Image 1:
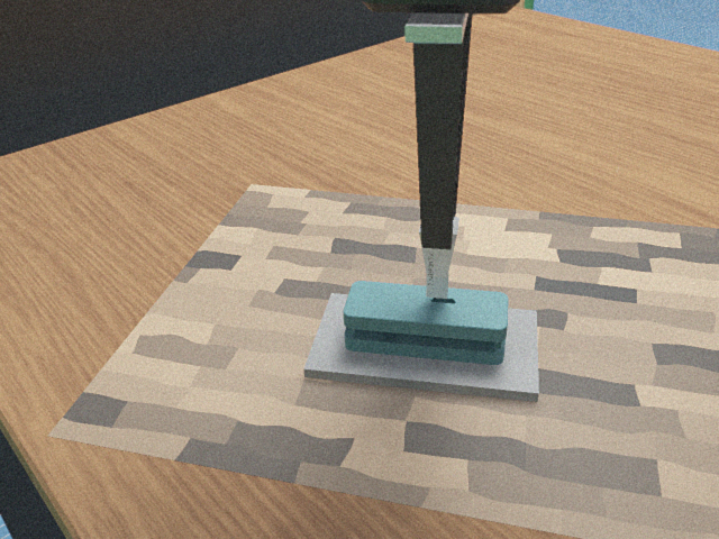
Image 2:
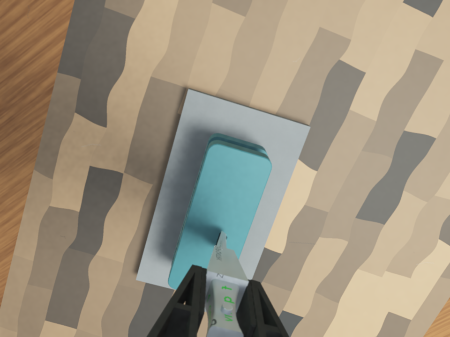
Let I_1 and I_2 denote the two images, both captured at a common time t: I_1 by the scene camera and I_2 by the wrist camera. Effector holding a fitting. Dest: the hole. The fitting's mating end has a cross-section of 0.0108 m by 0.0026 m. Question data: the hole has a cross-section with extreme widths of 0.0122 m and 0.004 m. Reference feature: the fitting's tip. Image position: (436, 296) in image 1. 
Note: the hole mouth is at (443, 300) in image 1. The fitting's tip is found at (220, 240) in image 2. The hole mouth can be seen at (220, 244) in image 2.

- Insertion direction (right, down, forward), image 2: [-0.01, -0.31, 0.95]
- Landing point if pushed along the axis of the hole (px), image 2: (220, 238)
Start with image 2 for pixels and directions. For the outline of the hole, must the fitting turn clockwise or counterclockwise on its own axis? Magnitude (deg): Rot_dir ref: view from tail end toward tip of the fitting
0°
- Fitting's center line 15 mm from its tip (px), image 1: (437, 271)
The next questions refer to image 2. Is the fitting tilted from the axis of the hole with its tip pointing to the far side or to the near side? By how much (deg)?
0°
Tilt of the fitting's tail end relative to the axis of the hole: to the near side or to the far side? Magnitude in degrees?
0°
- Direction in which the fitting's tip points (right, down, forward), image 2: [-0.01, -0.31, 0.95]
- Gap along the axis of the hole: 2 mm
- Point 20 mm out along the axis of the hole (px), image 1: (444, 266)
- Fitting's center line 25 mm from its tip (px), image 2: (221, 270)
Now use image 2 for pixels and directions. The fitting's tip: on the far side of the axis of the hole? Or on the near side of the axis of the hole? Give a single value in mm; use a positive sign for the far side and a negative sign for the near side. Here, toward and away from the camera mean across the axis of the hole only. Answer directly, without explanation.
-3
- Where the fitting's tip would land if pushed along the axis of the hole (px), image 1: (436, 300)
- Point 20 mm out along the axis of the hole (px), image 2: (220, 267)
